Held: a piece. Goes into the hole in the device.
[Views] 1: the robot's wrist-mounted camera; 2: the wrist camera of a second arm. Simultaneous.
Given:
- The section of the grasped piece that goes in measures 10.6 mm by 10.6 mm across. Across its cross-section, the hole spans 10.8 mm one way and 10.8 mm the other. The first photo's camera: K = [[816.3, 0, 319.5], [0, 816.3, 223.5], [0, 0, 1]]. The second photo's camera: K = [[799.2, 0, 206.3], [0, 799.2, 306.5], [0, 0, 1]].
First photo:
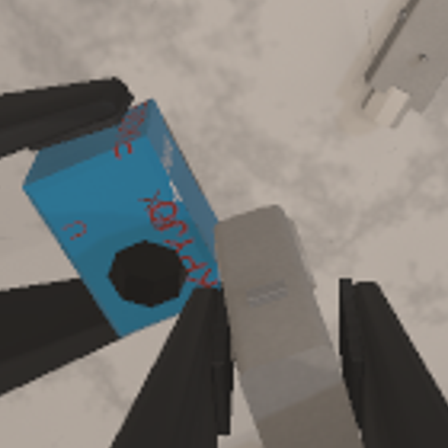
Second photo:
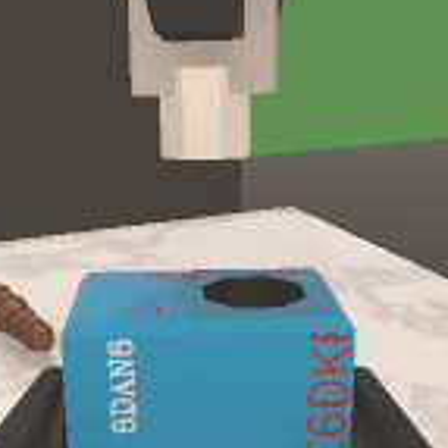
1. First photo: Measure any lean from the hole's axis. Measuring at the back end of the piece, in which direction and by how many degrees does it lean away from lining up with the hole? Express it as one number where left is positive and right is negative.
-4°

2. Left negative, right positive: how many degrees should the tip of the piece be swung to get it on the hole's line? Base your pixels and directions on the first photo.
4°

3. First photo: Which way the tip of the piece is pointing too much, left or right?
It points too much to the left.

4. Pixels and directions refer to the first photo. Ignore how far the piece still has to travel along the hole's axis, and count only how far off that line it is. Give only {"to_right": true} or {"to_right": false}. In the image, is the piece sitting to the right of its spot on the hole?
{"to_right": true}

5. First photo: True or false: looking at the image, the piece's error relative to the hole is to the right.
True

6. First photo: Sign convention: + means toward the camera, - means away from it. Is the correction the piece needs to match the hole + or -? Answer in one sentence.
The correction is -.

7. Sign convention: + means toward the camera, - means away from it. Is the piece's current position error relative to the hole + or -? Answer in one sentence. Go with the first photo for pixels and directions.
The error is +.

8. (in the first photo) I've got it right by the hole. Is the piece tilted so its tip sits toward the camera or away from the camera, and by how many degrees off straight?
Tip away from the camera, 2°
